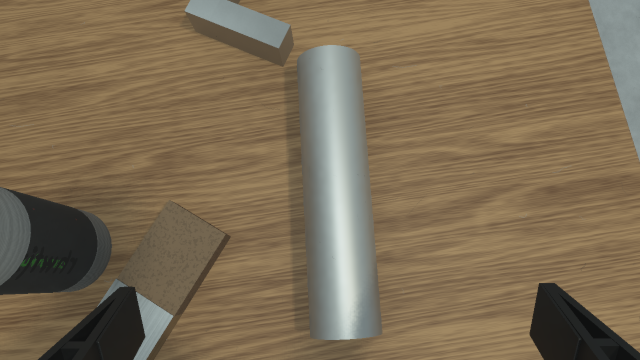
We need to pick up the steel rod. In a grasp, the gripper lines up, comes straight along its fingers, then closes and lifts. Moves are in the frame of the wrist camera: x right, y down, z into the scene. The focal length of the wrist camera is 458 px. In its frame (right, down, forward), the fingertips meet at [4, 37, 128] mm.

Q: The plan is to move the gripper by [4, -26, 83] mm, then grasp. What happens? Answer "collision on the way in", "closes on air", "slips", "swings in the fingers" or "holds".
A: slips
